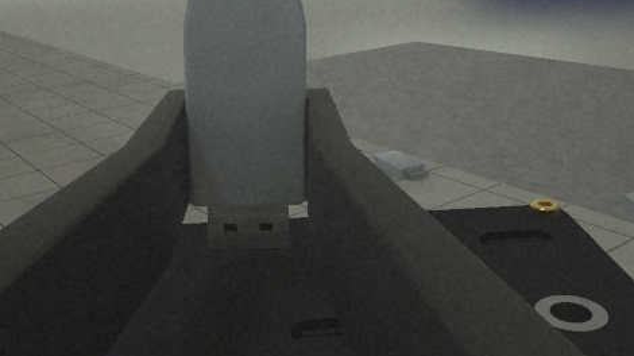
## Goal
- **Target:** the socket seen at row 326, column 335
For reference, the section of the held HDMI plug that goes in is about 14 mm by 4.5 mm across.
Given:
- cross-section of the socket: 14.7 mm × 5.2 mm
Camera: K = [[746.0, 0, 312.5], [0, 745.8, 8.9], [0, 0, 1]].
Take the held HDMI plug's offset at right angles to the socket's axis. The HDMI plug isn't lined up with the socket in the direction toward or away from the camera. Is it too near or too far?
Too far
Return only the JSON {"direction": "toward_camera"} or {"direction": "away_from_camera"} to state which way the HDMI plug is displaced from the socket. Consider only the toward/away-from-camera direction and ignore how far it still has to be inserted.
{"direction": "away_from_camera"}
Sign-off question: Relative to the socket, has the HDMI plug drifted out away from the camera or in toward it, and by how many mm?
Out away from the camera, 13.2 mm
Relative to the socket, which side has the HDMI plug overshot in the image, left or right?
Left
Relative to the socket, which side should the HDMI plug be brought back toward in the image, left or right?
Right
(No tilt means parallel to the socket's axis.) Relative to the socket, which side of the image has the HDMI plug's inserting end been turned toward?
Left
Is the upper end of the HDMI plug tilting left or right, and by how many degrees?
Right, 2 degrees
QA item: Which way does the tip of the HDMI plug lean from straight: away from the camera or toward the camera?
The tip leans 4° away from the camera.
